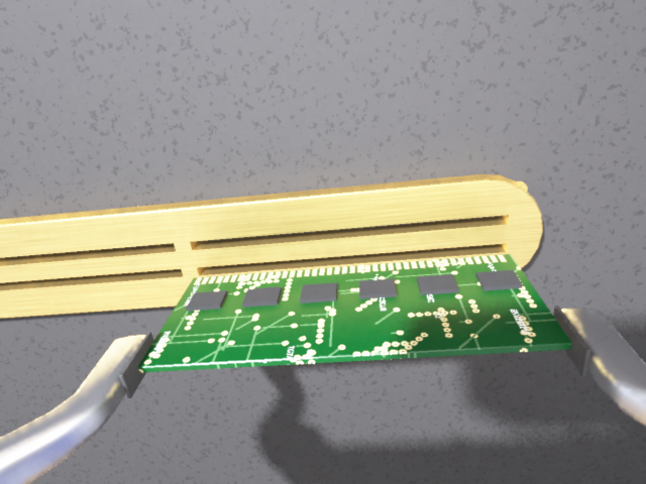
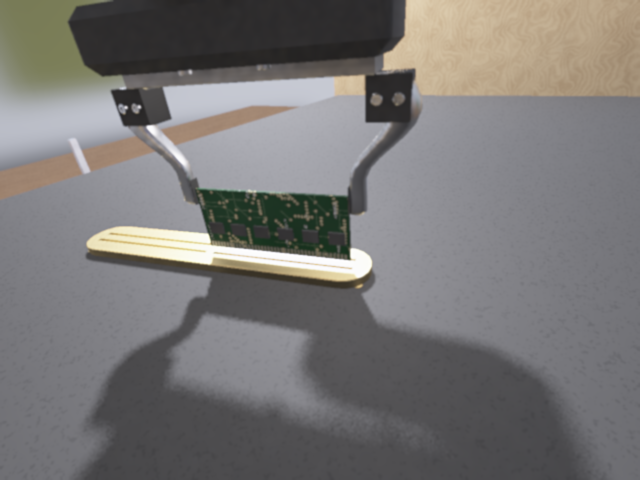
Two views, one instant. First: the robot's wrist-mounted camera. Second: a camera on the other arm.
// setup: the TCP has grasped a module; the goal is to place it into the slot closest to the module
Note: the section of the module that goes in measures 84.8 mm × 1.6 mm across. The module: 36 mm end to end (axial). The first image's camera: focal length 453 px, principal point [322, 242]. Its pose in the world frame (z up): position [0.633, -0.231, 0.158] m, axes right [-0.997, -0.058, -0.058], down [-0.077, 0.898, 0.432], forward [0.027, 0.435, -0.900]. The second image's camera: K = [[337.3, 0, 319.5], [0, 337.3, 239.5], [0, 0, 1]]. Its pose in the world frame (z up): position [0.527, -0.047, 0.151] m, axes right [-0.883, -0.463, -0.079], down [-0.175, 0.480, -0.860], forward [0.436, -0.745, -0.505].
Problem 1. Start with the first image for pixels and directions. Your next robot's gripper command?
It's lined up and straight, so guide it straight in.
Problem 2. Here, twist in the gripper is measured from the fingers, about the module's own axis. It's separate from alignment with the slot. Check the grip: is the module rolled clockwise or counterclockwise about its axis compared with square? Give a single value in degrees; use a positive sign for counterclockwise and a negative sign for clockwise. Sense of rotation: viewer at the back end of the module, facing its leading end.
0
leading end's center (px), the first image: [346, 268]
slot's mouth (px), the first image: [346, 260]
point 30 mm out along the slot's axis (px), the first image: [345, 324]
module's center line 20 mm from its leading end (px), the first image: [345, 311]
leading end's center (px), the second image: [277, 252]
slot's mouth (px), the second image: [278, 260]
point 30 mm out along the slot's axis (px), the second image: [270, 212]
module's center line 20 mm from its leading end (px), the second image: [271, 220]
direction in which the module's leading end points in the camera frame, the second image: [0.08, 0.86, 0.50]
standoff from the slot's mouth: 4.8 mm
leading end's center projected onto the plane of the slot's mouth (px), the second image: [278, 260]
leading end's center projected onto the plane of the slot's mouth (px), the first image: [346, 260]
